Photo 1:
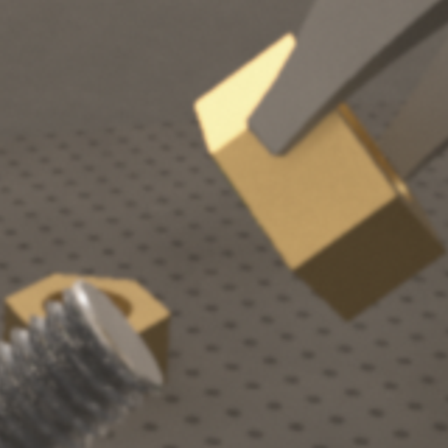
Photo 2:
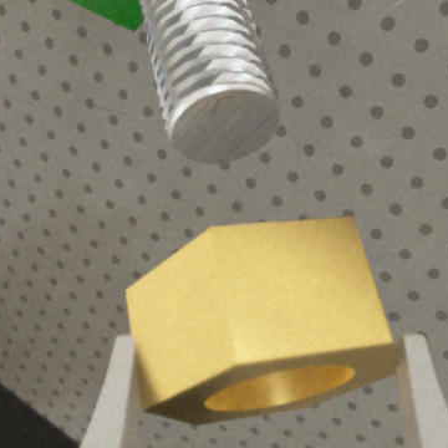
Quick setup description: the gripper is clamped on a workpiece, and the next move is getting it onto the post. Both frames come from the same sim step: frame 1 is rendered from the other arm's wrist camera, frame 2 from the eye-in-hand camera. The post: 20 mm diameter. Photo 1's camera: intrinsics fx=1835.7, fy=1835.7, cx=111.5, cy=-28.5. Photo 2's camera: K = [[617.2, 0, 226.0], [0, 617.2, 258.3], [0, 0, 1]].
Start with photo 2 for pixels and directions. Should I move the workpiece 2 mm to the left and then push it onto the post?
Not yet. That move goes the wrong way. Swing the workpiece's back end 3° nearer to the camera, pivoting on its leading end. Move the workpiece 2 mm to the right. Then guide it straight on.
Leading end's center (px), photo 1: [268, 212]
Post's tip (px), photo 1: [122, 332]
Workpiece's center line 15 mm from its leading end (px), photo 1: [355, 149]
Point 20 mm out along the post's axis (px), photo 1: [231, 244]
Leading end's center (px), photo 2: [253, 275]
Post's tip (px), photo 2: [226, 129]
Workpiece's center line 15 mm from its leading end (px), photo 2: [276, 375]
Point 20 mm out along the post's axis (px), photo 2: [253, 230]
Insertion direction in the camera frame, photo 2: [-0.21, -0.86, 0.47]
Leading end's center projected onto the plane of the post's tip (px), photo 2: [216, 132]
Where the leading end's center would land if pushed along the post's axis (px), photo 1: [118, 331]

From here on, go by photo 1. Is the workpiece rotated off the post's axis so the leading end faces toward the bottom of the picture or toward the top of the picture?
Up

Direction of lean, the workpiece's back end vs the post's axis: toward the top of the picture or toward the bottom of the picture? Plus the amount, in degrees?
Down, 3°
